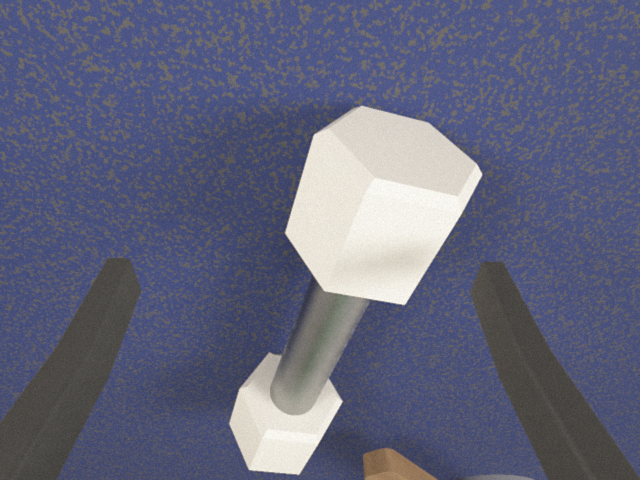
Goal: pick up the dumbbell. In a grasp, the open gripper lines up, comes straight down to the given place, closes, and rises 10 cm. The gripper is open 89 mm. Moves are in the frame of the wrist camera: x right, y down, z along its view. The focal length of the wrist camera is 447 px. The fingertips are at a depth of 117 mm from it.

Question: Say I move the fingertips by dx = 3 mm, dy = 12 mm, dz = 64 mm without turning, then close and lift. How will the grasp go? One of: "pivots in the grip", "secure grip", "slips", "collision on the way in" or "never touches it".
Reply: pivots in the grip

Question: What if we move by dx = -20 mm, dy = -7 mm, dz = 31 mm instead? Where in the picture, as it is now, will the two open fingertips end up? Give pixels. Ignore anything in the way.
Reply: (115, 247) and (383, 250)

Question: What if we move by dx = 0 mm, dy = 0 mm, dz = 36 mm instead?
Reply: (179, 267) and (439, 269)
